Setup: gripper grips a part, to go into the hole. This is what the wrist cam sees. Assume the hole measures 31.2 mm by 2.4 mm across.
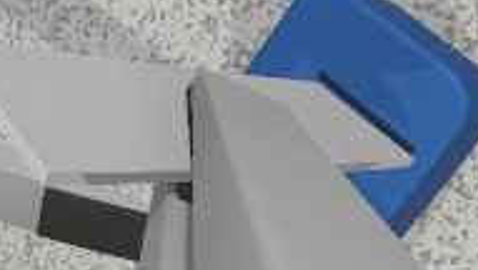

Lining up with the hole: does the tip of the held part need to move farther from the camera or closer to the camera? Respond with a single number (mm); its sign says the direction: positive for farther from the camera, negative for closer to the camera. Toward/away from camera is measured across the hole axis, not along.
3.0
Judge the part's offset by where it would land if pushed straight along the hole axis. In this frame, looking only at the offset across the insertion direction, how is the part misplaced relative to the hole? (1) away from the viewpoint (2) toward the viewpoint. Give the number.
2
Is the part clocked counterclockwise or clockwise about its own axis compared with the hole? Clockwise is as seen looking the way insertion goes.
counterclockwise
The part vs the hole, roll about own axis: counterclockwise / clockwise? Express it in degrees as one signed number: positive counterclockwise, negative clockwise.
4.1
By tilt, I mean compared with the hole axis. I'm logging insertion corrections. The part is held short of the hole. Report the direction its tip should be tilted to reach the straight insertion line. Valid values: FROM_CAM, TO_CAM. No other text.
FROM_CAM
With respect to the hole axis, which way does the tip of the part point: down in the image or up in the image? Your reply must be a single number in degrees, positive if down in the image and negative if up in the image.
3.3
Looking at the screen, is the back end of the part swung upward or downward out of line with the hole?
upward
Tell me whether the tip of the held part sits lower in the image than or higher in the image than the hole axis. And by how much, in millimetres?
lower, 2.5 mm
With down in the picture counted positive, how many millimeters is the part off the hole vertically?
2.5 mm
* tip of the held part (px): x=362, y=123
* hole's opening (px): x=364, y=112
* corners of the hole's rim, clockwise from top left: x=320, y=69, x=416, y=148, x=410, y=157, x=314, y=77
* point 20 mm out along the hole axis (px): x=332, y=114
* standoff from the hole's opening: 9.8 mm
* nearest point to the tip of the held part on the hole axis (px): x=349, y=113
